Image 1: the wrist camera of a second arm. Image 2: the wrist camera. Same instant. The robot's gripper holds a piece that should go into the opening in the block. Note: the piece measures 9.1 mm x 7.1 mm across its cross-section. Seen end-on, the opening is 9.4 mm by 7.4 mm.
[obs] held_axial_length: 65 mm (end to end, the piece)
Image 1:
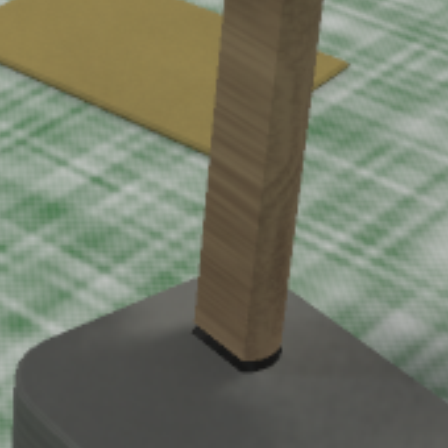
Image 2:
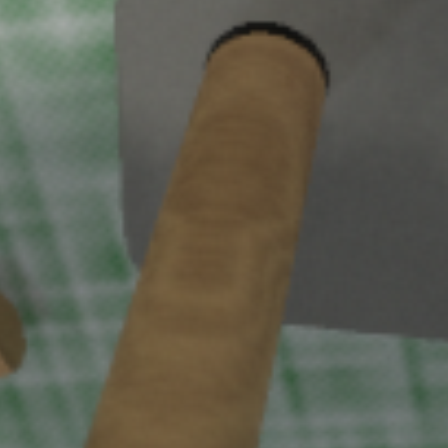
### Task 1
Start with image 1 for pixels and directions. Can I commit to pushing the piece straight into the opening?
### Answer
Yes. It's lined up and straight, so guide it straight in.
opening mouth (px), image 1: (235, 343)
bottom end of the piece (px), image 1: (236, 333)
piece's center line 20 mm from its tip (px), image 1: (254, 174)
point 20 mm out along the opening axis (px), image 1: (252, 186)
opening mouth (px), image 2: (266, 76)
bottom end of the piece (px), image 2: (264, 86)
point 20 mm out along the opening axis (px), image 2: (225, 239)
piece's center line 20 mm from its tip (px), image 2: (221, 253)
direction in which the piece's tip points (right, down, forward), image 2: [0.16, -0.51, 0.84]
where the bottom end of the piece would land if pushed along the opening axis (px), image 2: (266, 76)
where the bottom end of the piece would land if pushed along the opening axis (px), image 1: (235, 344)
